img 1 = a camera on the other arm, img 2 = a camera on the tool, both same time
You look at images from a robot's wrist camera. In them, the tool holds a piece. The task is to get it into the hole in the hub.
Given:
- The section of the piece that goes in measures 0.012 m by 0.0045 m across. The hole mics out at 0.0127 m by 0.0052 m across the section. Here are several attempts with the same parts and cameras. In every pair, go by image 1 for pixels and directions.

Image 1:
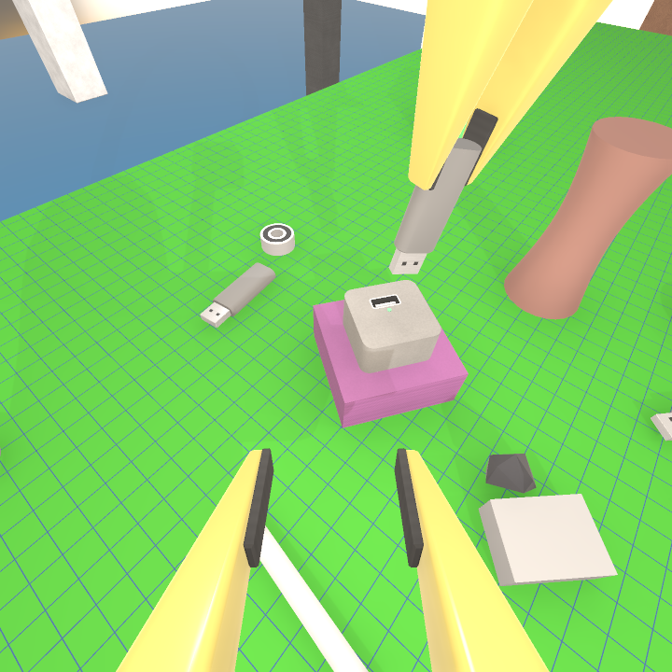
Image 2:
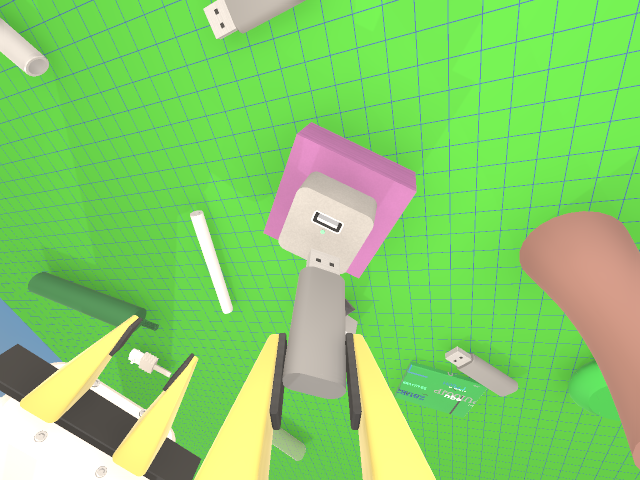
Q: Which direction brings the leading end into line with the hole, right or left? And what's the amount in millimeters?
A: 5 mm left
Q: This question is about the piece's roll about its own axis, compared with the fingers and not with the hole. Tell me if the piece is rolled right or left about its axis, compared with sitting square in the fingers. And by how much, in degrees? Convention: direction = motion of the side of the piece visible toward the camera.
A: 21.2° left
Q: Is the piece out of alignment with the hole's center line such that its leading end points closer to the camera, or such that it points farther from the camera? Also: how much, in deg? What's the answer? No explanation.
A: 5.9° closer
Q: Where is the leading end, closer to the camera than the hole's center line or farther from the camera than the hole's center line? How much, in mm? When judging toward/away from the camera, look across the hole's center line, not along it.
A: 0 mm
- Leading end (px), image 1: (403, 270)
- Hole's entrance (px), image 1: (385, 301)
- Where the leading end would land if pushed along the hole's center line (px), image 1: (395, 303)

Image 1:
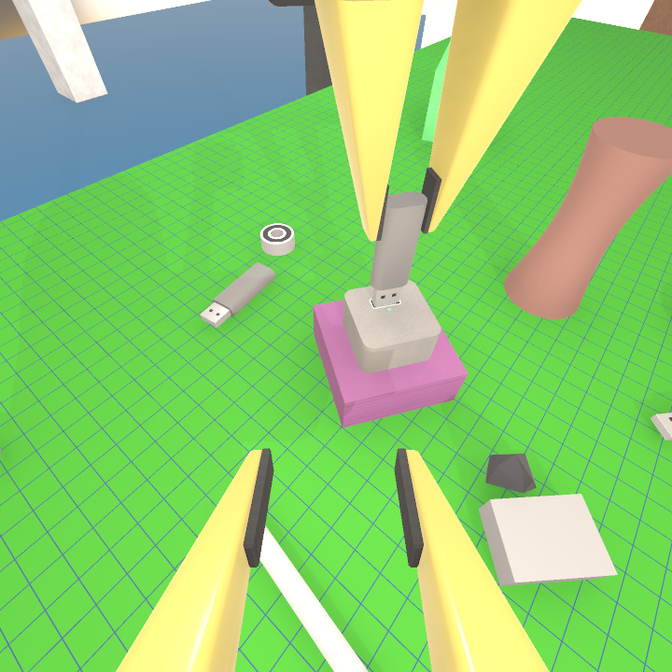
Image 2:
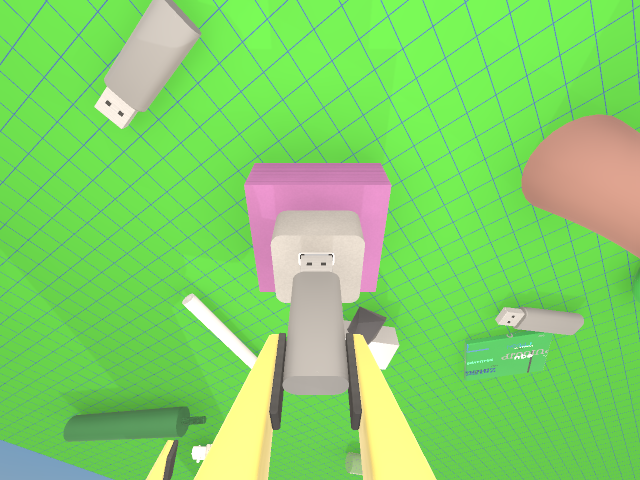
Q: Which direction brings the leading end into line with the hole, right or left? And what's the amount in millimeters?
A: 0 mm
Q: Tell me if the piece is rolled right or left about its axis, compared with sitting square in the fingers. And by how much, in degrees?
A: 0.0°
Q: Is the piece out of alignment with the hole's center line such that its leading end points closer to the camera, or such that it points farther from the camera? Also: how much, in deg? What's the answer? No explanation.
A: 0.0°
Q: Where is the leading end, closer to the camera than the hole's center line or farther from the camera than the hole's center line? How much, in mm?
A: 0 mm
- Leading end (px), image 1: (385, 301)
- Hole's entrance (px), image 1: (385, 301)
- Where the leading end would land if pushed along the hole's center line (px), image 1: (385, 301)

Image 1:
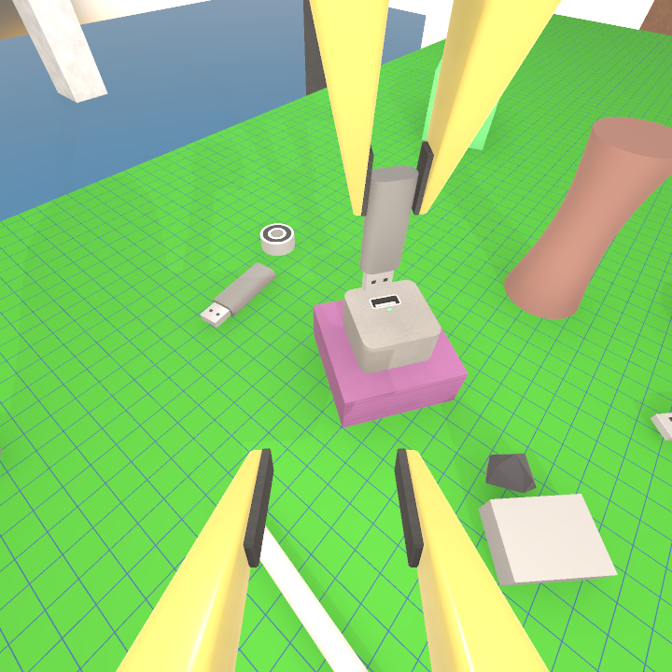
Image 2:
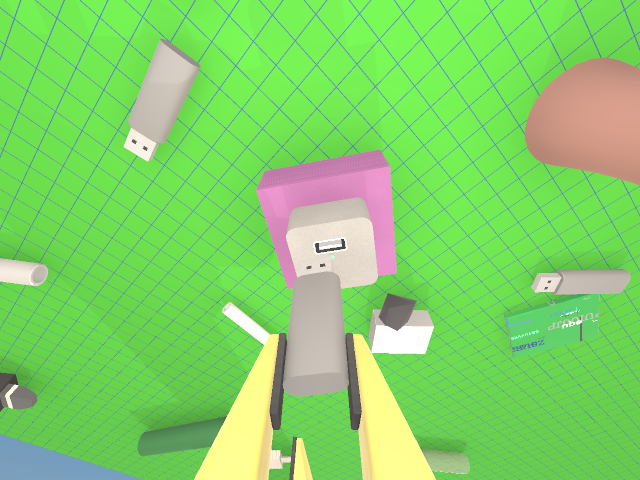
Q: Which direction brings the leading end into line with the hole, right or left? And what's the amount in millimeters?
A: 5 mm right
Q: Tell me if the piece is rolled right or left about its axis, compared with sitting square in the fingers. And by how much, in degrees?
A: 11.9° right
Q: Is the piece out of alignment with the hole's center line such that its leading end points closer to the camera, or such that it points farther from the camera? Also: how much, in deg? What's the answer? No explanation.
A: 0.0°
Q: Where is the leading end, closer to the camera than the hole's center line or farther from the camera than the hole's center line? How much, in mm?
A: 2 mm closer
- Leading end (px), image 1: (376, 287)
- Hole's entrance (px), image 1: (385, 301)
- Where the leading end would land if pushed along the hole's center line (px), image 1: (373, 303)
